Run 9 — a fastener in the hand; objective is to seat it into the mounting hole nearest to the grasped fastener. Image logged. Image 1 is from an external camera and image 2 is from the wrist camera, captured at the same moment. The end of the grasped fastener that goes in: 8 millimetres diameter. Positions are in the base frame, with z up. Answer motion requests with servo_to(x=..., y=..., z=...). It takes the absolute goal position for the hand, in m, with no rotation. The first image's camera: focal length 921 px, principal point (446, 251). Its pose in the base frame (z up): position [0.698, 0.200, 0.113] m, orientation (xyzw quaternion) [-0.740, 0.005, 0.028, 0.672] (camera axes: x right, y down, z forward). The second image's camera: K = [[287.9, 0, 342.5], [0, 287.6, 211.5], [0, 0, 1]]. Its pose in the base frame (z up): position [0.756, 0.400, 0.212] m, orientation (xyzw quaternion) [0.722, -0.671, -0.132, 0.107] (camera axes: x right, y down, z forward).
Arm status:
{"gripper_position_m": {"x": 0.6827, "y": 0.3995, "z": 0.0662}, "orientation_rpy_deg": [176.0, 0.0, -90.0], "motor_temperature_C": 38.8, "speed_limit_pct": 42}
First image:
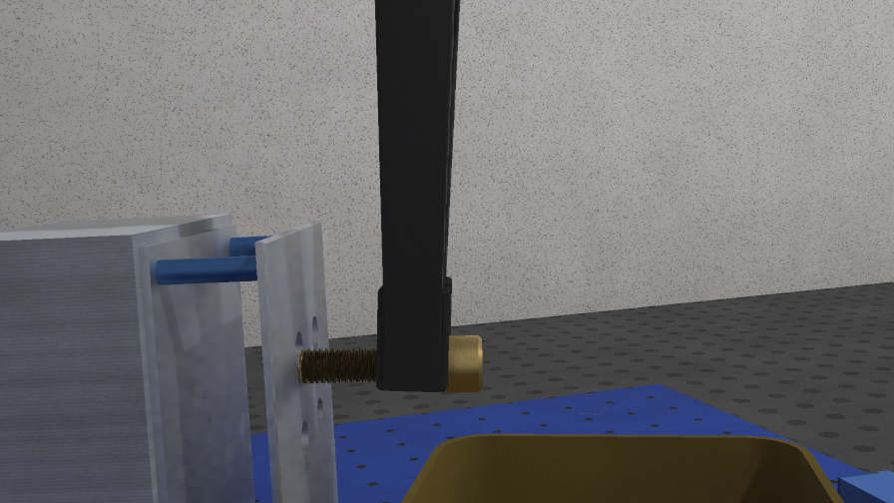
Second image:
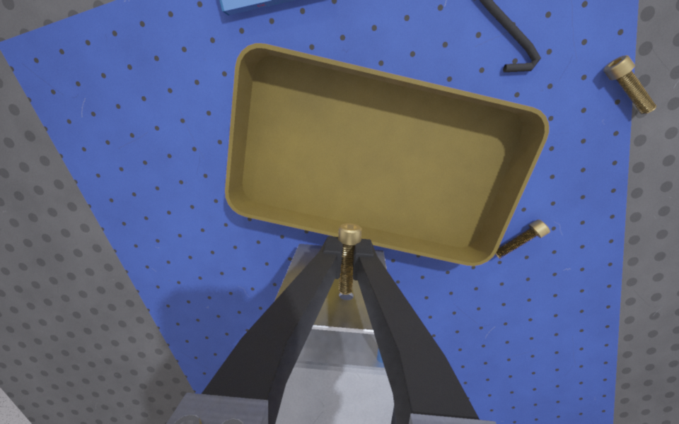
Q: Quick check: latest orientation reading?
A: [176.0, 0.0, -90.0]
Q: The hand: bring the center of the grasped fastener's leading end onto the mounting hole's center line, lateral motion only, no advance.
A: servo_to(x=0.6827, y=0.3987, z=0.0701)
